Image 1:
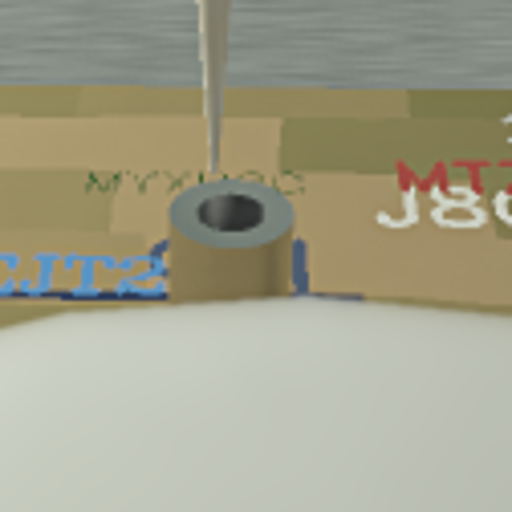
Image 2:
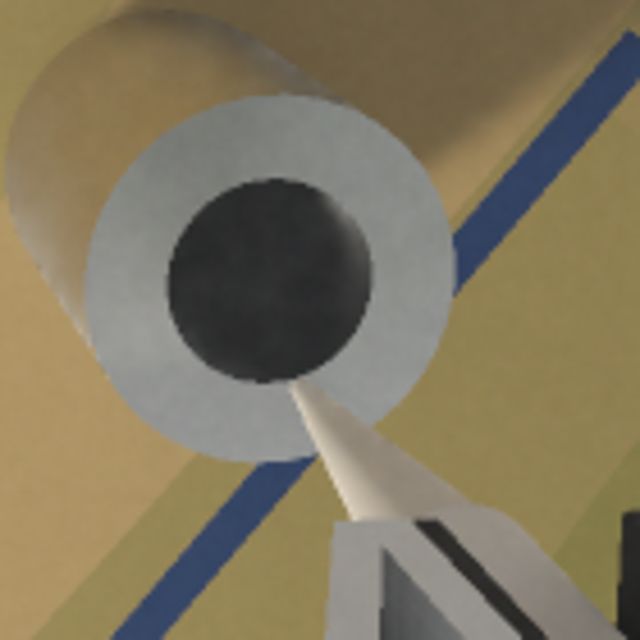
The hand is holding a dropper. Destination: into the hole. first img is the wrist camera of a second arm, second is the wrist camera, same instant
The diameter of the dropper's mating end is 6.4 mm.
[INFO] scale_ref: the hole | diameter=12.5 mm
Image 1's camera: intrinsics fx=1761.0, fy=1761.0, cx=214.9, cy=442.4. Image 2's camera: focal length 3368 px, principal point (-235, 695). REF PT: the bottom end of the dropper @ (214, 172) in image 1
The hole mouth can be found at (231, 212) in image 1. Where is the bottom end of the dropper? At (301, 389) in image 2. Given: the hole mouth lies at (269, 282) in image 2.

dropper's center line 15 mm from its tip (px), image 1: (214, 95)
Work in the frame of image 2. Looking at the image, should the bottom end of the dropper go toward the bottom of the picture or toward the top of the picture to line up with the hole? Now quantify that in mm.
4.3 mm up
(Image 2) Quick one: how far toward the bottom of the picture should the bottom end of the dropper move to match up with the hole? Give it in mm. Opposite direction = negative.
-4.3
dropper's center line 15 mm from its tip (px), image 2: (353, 451)
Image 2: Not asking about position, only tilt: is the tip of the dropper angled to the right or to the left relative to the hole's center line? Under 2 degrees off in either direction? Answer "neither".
neither
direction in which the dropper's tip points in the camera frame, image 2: [-0.03, -0.31, 0.95]
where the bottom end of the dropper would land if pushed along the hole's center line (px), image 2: (268, 351)
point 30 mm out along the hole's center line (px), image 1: (234, 62)
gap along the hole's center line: 10.1 mm
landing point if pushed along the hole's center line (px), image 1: (213, 221)
